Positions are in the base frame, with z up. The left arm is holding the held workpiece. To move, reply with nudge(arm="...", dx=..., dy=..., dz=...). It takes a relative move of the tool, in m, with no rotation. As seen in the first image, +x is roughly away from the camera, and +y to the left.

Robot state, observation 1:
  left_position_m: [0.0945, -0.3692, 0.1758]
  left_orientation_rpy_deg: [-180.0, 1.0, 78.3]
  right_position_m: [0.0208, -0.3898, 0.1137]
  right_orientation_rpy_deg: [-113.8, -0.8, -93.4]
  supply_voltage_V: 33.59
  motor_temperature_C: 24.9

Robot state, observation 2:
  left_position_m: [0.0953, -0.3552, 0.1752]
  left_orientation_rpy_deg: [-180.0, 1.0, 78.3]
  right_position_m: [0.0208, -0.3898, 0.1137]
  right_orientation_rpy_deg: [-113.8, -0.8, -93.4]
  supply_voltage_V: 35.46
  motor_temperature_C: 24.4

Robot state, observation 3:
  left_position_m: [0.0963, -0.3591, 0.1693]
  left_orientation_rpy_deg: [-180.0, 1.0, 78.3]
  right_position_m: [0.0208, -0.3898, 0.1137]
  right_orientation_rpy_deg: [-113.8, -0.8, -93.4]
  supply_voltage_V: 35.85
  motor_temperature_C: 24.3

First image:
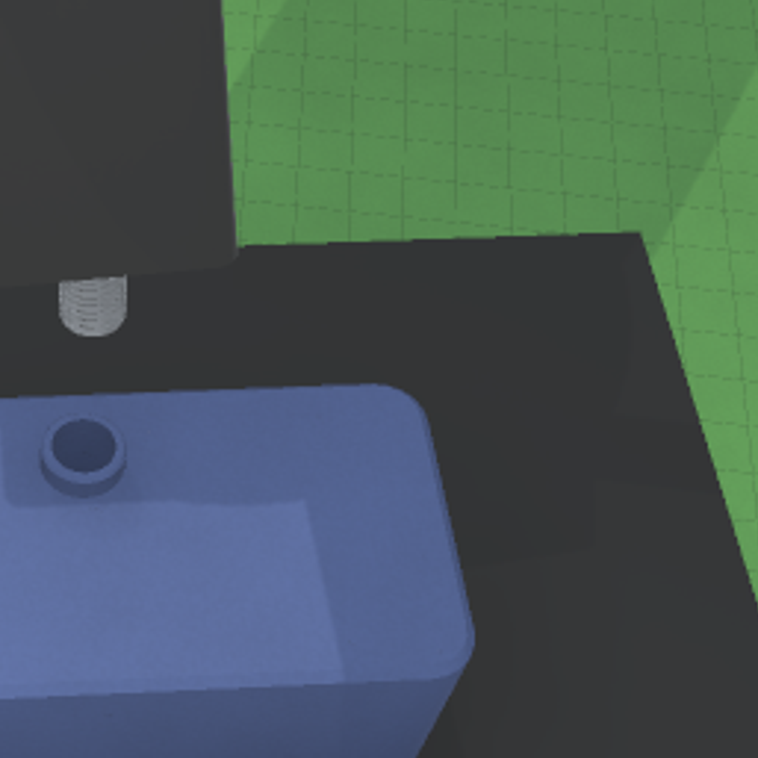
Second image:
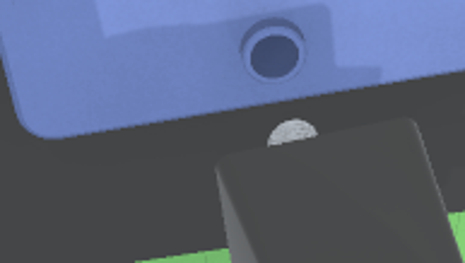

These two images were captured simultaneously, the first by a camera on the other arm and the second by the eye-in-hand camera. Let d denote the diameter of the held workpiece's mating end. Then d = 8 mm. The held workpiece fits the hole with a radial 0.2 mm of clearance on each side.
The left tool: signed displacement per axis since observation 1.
[0.0018, 0.0101, -0.0065]
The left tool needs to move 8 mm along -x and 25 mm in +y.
nudge(arm="left", dx=-0.0080, dy=0.0250, dz=0.0000)
